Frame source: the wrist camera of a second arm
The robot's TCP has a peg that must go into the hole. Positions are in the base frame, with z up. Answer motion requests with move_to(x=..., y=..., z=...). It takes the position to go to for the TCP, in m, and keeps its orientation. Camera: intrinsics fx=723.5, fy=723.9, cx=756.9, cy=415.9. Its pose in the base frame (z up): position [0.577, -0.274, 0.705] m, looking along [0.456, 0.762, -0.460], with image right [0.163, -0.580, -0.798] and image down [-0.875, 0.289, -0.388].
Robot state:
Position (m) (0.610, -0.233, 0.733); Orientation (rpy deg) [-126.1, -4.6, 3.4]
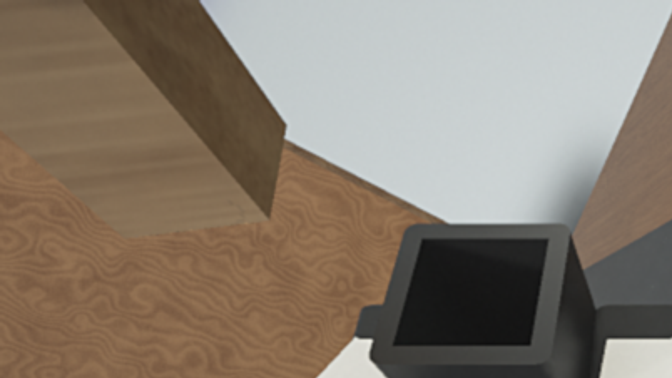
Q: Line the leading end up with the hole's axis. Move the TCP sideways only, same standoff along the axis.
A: move_to(x=0.610, y=-0.243, z=0.719)
